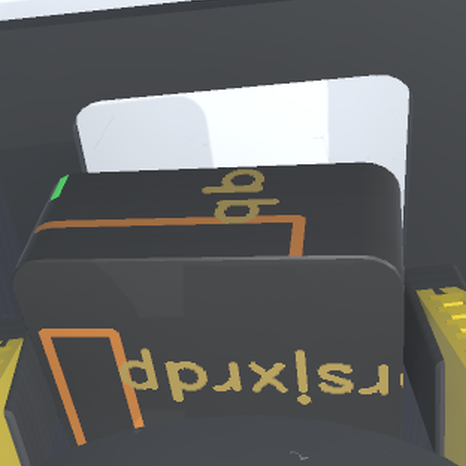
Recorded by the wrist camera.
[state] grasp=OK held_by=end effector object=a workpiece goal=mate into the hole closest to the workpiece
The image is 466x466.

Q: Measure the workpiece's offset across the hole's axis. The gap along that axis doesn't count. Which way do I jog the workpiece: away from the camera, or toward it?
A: toward
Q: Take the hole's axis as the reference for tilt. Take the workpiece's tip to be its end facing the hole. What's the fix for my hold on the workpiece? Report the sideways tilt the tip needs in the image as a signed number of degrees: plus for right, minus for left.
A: -7°
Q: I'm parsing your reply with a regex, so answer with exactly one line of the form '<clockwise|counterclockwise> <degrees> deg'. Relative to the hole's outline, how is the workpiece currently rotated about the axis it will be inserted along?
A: counterclockwise 2 deg
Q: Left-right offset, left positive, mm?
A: 2.7 mm
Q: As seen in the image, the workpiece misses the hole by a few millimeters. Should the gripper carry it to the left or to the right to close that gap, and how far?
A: To the right, 2.7 mm
